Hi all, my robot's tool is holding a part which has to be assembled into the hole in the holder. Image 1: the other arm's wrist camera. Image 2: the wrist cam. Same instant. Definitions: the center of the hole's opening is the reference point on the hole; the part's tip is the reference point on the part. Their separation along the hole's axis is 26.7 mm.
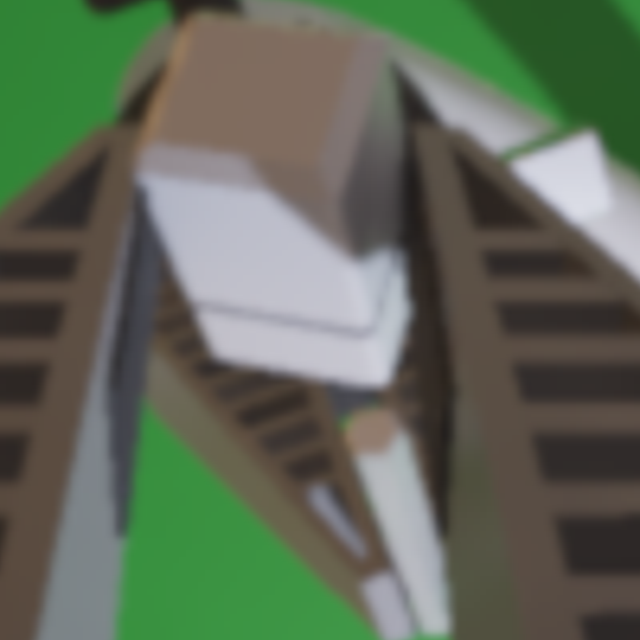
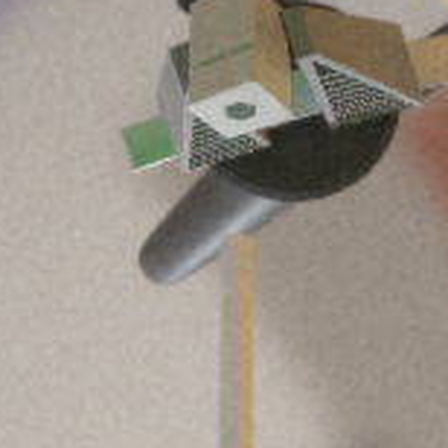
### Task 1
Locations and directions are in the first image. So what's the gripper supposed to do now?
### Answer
Swing the part's rear end 2° toward the camera, pivoting on its tip. Twist it 13° counterclockwise, as seen from its rear end. Shift the part 1.1 mm left. Then slide it straight in.
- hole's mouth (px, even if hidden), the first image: (319, 296)
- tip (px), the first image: (373, 432)
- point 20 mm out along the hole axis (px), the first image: (351, 402)
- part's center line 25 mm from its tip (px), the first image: (402, 516)
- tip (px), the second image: (236, 238)
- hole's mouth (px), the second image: (240, 111)
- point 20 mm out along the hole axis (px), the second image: (242, 203)
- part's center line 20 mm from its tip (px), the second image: (235, 347)
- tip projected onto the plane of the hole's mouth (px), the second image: (234, 112)
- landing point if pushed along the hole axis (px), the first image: (333, 296)
